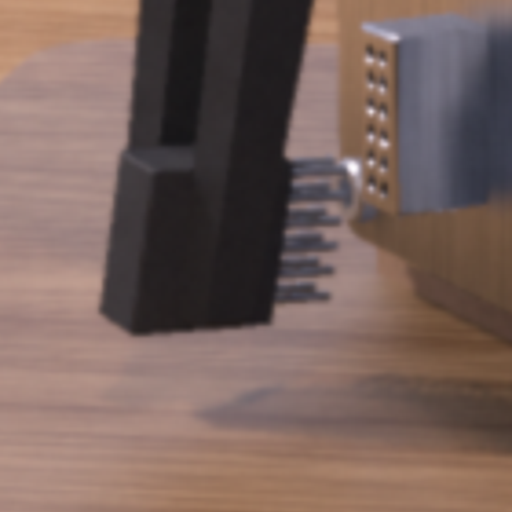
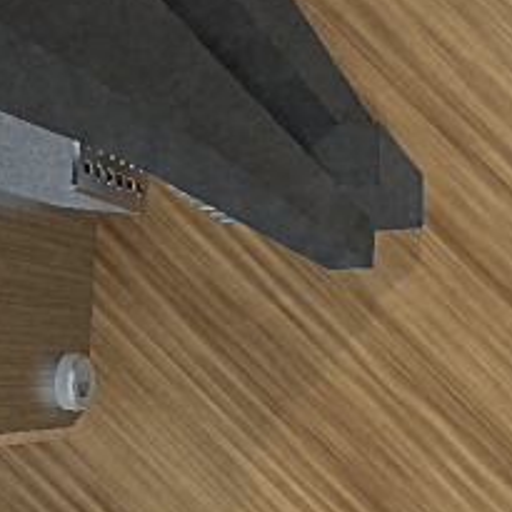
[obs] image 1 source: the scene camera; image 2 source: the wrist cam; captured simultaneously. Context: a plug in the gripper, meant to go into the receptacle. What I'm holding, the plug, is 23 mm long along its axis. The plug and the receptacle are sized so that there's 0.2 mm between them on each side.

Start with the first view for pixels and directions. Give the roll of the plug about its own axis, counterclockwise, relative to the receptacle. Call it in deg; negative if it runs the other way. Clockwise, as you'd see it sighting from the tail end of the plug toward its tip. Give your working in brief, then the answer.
Across its tip, its midline runs from (321, 290) to (340, 165)
Matched to the receptacle, that would run from (326, 293) to (334, 163)
So it's rolled about 8° clockwise
Final answer: -8

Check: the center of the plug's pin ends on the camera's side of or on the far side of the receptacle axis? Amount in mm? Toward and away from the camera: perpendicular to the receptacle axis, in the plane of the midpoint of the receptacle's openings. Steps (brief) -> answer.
The first view: tip at (330, 228), receptacle at (377, 120)
The second view: tip at (197, 191), receptacle at (116, 166)
Let g be the gap along the axis, d the offset away from the first view's camera, and s the offset downward in the first view
s ≈ 9.5 mm
In the first view it looks 5.8 mm out along the axis: 0.9 g + 0.44 d - 0.01 s = 5.8
In the second view it looks 1.7 mm across the axis (down is positive): 0.99 d - 0.14 s = 1.7
Solving: g = 5.1 mm, d = 3.1 mm
Final answer: Far side, 3.1 mm

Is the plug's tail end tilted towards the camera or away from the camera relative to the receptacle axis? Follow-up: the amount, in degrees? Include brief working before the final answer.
If it were straight, the plug would be seen about 64° from end-on
It's seen about 55° from end-on
Its tail end leans 64 - 55 = 9° towards the camera, so its tip points away from the camera
Final answer: Towards, 9°

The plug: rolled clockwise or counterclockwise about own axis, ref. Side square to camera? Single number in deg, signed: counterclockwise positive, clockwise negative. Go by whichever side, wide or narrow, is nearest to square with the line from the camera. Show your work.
Across its tip, its midline runs from (321, 290) to (340, 165)
Square to the camera, that would run from (335, 295) to (325, 161)
So it's rolled about 22° clockwise
Final answer: -22

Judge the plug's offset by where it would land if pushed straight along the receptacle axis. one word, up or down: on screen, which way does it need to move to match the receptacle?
up
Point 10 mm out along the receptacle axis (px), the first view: (283, 132)
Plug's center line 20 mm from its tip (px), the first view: (154, 241)
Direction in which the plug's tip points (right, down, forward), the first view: [0.80, -0.12, 0.59]
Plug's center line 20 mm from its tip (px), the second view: (374, 180)
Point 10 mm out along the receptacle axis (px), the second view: (212, 176)
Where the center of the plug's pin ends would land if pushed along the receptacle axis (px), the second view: (154, 187)
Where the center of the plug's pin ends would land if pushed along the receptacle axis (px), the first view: (376, 222)
